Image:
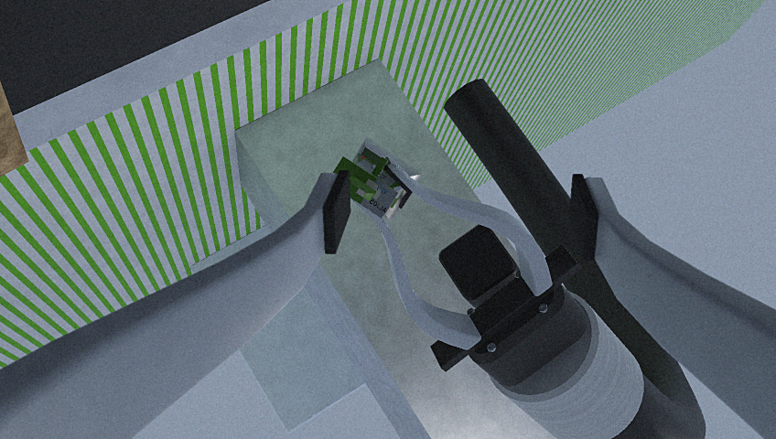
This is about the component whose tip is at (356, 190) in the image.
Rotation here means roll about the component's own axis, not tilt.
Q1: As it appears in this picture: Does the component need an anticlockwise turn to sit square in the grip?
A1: no
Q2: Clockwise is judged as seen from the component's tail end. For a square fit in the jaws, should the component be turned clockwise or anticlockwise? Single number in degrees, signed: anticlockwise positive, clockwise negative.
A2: 17
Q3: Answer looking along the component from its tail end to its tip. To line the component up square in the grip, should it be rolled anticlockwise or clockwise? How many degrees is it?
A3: anticlockwise, 17 degrees
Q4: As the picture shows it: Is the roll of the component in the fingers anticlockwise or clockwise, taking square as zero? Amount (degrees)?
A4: anticlockwise, 17 degrees
